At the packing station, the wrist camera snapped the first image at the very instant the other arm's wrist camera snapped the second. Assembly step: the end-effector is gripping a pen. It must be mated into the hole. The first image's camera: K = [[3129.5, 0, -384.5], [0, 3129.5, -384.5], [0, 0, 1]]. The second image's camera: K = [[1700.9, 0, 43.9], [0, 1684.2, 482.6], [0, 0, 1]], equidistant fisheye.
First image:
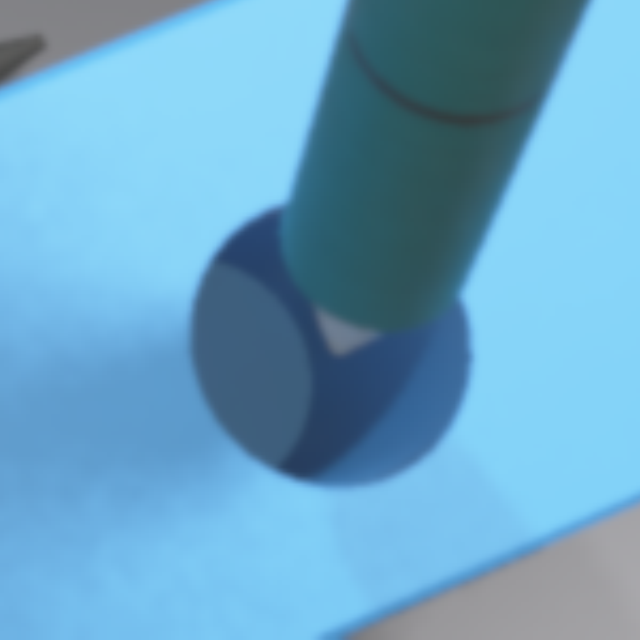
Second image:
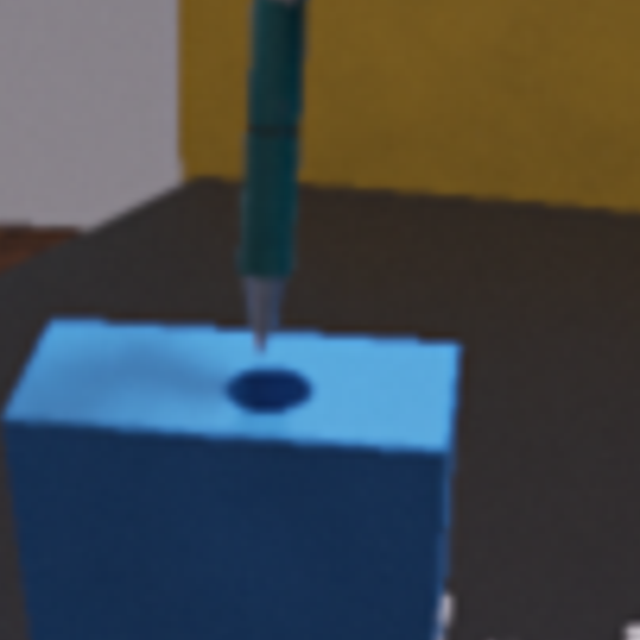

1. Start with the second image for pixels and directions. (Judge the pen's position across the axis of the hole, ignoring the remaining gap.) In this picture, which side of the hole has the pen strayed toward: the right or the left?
It has strayed toward the left.
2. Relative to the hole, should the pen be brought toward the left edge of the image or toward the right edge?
It should be brought toward the right edge.
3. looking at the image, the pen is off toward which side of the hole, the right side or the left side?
the left side
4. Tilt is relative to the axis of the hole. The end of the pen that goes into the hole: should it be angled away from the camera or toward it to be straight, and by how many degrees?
Away from the camera, 17°
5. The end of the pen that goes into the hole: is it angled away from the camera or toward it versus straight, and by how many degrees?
Toward the camera, 17°
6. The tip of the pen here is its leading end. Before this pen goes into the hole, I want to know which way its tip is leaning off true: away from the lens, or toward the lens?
Toward the lens
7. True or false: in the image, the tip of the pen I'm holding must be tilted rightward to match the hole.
True
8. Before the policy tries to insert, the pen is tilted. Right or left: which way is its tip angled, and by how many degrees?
Left, 5 degrees
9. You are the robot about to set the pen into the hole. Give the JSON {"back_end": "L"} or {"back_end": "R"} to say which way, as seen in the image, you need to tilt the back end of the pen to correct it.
{"back_end": "L"}
